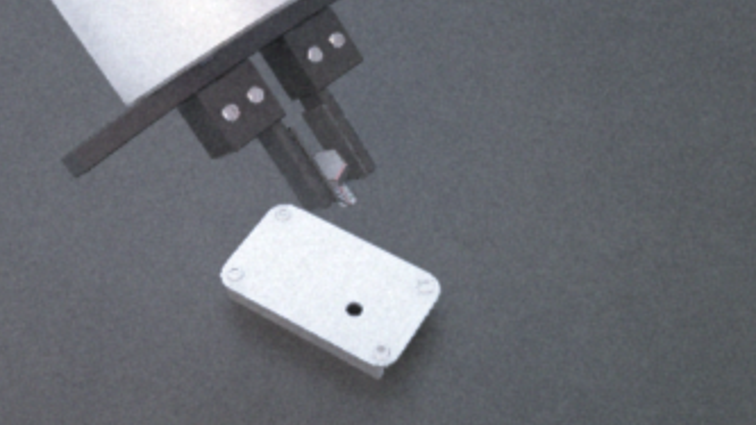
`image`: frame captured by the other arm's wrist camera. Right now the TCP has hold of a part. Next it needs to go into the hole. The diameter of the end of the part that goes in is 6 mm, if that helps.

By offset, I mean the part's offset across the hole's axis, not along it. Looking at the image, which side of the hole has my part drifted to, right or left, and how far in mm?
Left, 3.1 mm

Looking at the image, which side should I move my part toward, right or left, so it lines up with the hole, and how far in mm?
Right, 3.1 mm

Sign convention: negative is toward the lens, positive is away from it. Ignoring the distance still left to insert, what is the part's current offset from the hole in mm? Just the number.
-1.7

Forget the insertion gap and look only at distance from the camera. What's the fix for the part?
Move it away from the camera.

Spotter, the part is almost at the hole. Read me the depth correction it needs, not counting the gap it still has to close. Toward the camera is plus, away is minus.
-1.7 mm

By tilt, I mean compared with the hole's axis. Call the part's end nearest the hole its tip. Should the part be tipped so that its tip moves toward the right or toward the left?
Its tip should move toward the left.

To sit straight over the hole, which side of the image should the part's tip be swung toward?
Left

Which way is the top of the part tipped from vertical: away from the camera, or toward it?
toward

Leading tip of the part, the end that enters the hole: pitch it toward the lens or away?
Toward the lens
